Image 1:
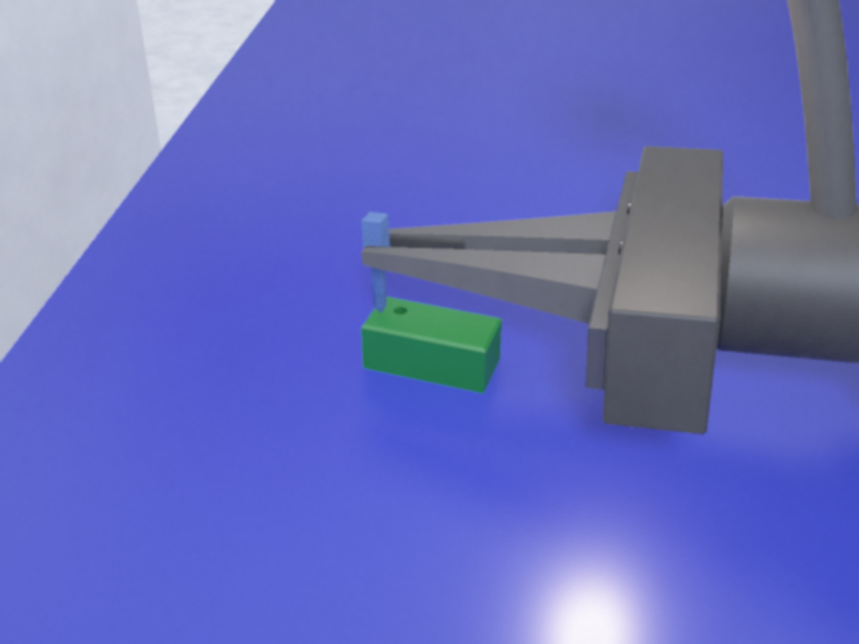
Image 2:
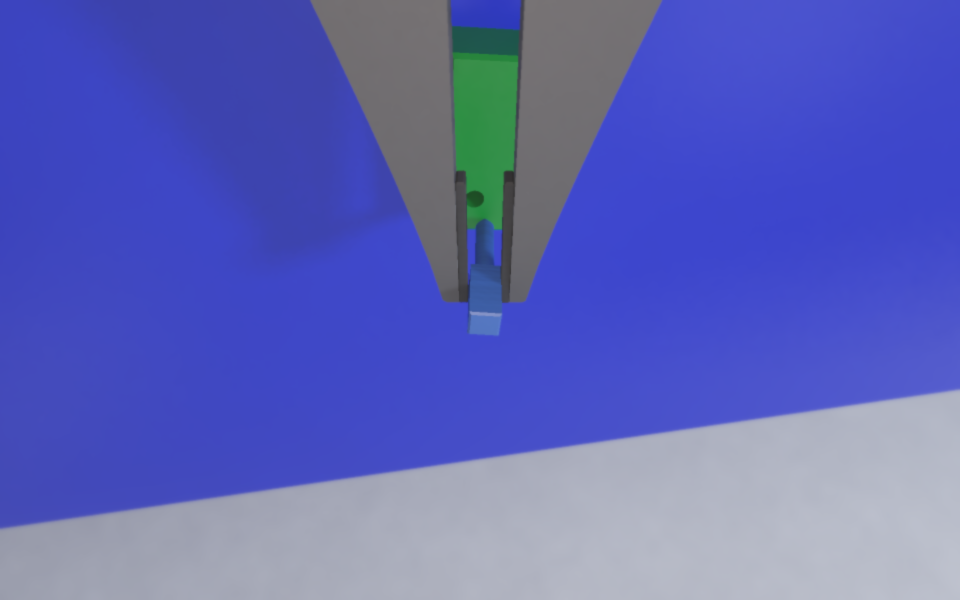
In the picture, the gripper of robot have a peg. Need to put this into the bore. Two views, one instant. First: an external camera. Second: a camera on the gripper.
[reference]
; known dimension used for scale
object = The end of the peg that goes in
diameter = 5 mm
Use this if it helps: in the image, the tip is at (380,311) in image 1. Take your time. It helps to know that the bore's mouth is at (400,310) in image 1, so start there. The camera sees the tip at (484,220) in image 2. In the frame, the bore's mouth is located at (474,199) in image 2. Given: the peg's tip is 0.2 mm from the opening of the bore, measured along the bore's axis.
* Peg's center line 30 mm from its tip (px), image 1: (376,239)
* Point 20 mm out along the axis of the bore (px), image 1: (399,266)
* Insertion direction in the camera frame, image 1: [0.00, 0.82, 0.57]
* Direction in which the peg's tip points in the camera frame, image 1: [0.03, 0.88, 0.48]
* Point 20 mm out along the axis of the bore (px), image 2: (480,243)
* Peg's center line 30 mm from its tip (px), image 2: (484,296)
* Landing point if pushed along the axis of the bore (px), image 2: (484,220)
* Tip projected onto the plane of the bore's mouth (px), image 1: (380,312)
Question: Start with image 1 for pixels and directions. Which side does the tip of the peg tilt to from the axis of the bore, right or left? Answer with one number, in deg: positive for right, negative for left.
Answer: 2
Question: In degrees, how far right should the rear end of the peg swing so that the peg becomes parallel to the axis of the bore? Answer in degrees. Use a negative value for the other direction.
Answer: 2
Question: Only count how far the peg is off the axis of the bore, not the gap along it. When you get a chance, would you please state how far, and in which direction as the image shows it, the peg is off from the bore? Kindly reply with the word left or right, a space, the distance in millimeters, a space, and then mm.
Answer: left 7.5 mm
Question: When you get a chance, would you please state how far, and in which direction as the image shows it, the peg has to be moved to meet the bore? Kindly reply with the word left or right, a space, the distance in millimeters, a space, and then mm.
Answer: right 7.5 mm
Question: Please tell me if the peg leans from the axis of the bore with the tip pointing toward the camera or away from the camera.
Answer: Toward
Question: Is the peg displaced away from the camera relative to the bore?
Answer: No
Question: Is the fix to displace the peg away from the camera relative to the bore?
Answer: Yes
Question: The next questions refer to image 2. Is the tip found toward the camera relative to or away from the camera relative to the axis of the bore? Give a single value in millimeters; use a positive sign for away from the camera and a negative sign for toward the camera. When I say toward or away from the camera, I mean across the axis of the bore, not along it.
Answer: 7.3
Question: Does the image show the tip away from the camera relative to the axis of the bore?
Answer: Yes
